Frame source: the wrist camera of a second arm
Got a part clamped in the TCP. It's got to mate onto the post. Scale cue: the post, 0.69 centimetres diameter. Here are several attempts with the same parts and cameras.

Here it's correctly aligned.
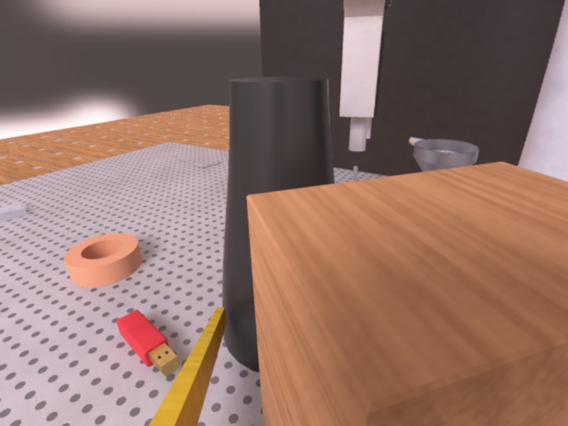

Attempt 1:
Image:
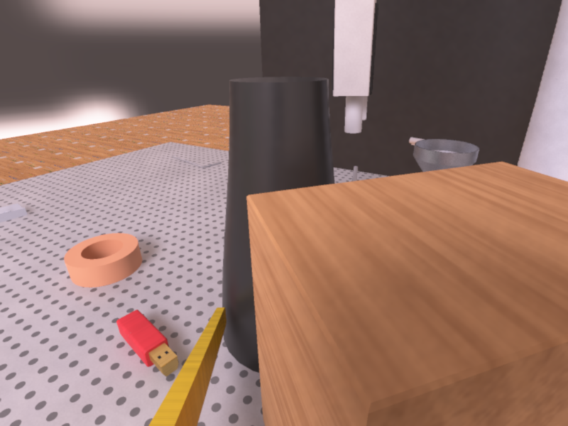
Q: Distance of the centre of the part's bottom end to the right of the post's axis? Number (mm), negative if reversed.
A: -3.1
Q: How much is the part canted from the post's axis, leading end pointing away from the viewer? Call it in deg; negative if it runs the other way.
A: 1
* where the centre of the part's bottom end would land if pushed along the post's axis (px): [350, 167]
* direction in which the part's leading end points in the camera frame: [0.04, 0.90, 0.44]

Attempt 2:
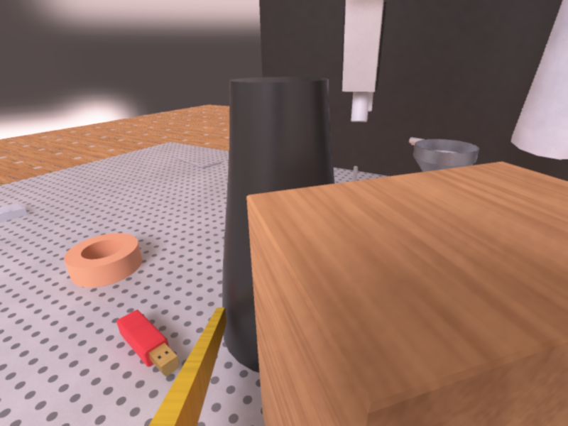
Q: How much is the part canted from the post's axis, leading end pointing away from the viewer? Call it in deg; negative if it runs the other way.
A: -13
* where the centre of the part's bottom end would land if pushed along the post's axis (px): [355, 161]
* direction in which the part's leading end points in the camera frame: [-0.04, 0.98, 0.22]

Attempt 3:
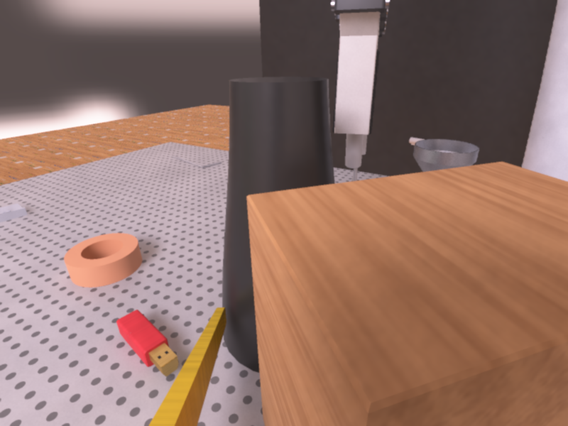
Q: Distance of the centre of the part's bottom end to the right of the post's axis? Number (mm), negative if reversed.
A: -1.6
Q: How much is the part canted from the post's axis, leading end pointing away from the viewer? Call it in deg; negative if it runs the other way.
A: 13
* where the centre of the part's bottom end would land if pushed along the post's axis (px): [353, 166]
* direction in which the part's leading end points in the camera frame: [0.07, 0.79, 0.61]

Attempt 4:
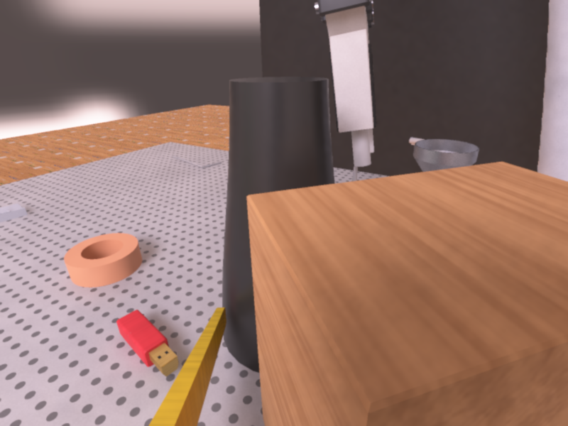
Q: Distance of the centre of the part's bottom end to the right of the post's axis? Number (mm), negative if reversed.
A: 4.0
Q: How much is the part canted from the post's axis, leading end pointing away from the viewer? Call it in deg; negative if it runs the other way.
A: -6
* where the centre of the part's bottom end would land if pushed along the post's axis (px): [362, 171]
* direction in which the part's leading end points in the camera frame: [0.15, 0.94, 0.30]
